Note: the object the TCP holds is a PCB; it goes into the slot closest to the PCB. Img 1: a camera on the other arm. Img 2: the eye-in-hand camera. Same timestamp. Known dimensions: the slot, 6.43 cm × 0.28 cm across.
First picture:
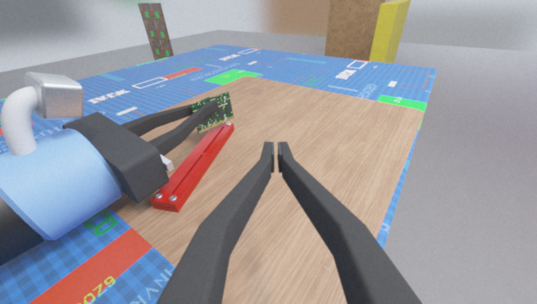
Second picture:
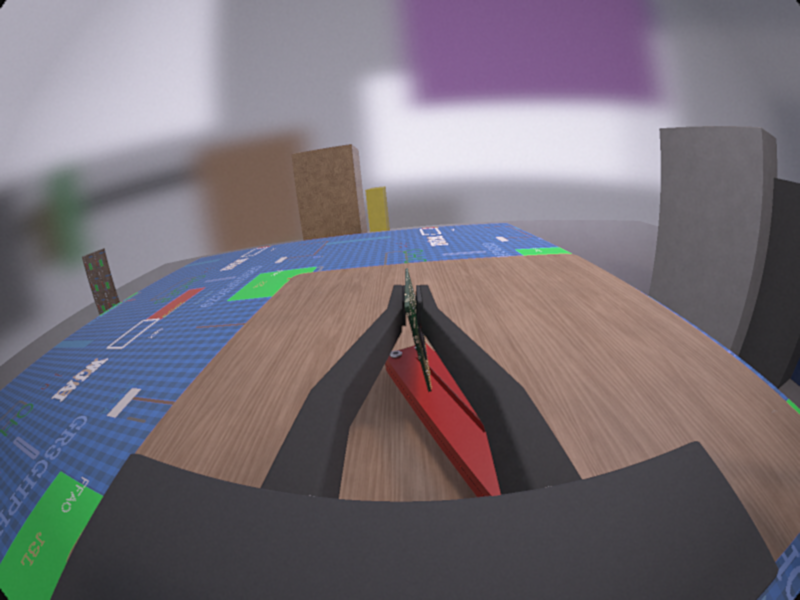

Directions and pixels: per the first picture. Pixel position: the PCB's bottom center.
(217, 125)

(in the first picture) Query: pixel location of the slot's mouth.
(214, 138)

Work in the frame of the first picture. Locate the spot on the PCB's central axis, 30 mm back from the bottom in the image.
(212, 103)

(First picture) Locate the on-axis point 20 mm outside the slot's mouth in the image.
(211, 125)

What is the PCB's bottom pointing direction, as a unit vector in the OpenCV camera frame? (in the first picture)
[0.13, 0.89, 0.43]

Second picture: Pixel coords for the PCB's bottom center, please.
(425, 355)

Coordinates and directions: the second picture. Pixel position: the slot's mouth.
(446, 388)

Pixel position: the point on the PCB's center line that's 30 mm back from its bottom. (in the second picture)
(410, 299)

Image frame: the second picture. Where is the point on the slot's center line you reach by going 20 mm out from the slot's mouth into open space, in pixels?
(446, 352)

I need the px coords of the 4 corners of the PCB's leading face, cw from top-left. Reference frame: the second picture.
(421, 330), (424, 330), (431, 390), (427, 391)

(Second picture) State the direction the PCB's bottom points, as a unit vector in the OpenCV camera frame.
[0.25, 0.92, 0.29]

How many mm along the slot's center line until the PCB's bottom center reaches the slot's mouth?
9.5 mm

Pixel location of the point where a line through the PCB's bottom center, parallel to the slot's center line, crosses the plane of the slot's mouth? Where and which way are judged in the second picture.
(426, 370)

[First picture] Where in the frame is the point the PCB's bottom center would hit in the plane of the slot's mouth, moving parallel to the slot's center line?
(218, 131)

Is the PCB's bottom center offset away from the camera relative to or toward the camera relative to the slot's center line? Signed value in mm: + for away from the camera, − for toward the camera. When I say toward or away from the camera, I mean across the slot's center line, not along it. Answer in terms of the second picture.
15.1

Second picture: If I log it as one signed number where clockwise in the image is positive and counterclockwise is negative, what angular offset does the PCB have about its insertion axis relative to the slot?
23°

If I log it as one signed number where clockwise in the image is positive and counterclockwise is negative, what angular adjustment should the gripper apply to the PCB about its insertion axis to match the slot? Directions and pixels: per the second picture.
-23°

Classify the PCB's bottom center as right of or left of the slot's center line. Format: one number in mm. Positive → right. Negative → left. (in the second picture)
-9.5

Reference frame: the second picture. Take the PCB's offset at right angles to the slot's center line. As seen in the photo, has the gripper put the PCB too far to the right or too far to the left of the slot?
It has put it too far to the left.

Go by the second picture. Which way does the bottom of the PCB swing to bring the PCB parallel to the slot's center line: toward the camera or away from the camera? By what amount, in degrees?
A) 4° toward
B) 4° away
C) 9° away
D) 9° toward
B

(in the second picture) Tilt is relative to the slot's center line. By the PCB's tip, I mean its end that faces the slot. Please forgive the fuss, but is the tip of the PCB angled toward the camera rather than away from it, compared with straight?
Yes

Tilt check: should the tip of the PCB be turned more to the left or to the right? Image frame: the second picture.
left

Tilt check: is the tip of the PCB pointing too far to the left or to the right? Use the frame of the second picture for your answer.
right

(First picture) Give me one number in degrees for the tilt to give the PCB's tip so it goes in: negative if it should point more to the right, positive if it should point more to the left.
+3°

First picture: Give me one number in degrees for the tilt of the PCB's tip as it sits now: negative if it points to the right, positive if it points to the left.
-3°

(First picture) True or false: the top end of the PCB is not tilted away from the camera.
False
